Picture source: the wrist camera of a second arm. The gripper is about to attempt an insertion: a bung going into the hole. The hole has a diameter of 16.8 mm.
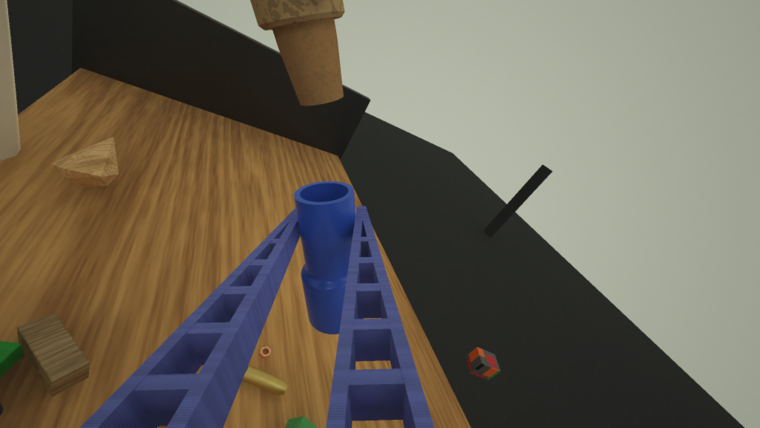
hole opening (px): [324, 191]
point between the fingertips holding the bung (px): [301, 3]
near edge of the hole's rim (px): [325, 201]
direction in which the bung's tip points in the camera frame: [0.15, 0.83, 0.54]
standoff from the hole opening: 30.0 mm
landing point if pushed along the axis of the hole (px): [331, 191]
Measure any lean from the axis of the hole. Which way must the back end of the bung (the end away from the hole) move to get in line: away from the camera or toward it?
Away from the camera
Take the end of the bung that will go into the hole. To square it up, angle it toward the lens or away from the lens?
Toward the lens
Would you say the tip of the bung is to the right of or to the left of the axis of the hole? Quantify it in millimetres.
right, 2.3 mm
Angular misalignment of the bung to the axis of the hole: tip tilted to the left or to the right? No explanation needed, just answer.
right
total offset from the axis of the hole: 2.4 mm
